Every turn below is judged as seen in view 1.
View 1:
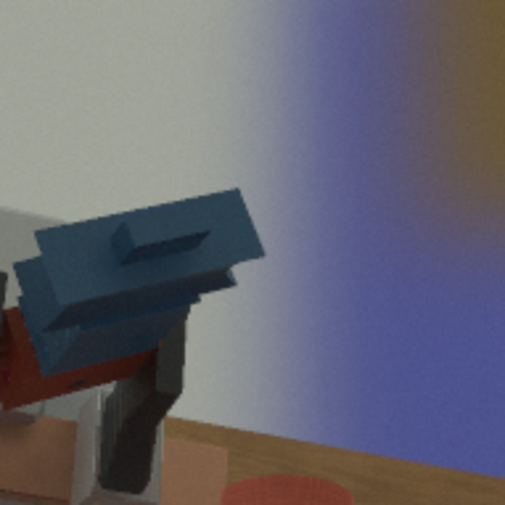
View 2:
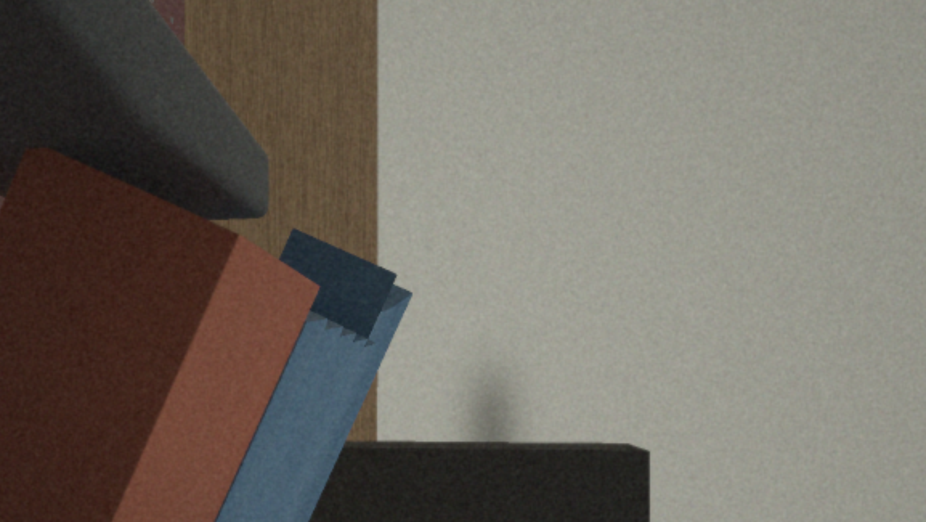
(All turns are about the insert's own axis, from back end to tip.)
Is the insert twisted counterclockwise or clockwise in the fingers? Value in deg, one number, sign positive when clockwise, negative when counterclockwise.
-25
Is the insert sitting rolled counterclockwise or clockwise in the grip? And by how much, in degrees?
Counterclockwise, 25°
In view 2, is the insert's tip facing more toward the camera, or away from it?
Away
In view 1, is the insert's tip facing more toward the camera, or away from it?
Toward
